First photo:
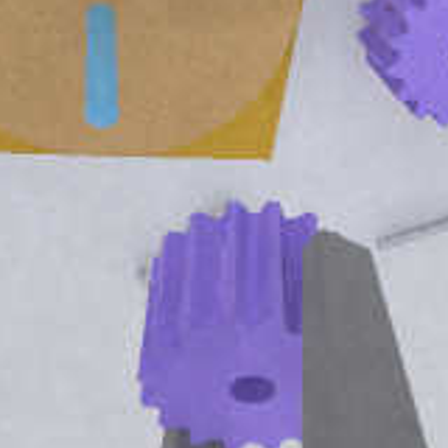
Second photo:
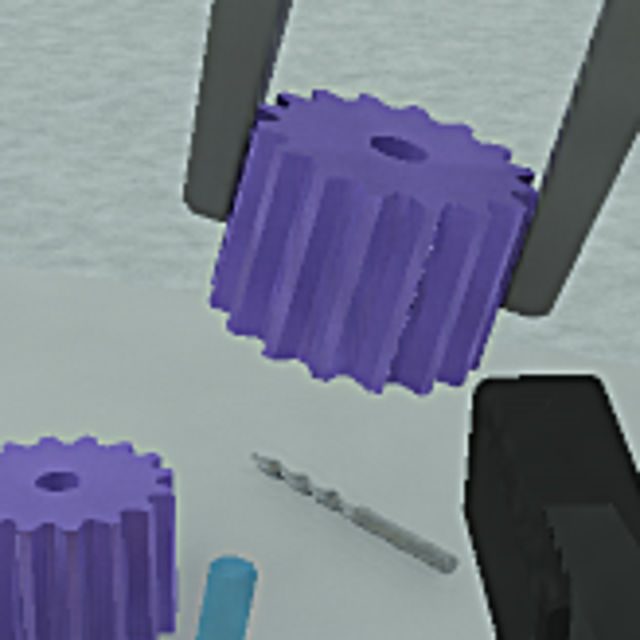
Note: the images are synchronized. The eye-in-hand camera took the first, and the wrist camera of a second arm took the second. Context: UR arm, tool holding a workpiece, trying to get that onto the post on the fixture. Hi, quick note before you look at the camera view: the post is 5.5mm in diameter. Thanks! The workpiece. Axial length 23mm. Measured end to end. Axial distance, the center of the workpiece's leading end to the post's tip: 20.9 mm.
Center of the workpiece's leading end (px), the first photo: (253, 274)
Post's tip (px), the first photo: (102, 116)
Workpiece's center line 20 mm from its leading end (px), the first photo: (252, 373)
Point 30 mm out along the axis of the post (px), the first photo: (103, 239)
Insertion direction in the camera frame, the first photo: [-0.17, -0.62, 0.76]
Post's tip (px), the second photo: (234, 564)
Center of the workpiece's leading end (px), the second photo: (343, 324)
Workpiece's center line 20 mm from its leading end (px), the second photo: (391, 172)
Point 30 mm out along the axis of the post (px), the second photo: (284, 310)
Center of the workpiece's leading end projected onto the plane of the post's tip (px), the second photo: (310, 483)
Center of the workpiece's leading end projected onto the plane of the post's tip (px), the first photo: (237, 193)

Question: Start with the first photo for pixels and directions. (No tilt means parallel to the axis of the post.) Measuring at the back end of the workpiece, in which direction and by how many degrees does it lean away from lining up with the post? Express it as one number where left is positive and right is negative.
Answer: +9°

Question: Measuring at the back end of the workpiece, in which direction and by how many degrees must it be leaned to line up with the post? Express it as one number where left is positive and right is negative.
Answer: -9°

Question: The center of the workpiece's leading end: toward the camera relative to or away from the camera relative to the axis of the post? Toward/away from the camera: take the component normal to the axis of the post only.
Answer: Away

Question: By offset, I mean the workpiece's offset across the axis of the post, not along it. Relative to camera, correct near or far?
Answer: Near

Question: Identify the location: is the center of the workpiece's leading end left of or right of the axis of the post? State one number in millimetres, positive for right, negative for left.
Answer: 22

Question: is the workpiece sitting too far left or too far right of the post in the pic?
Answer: too far right
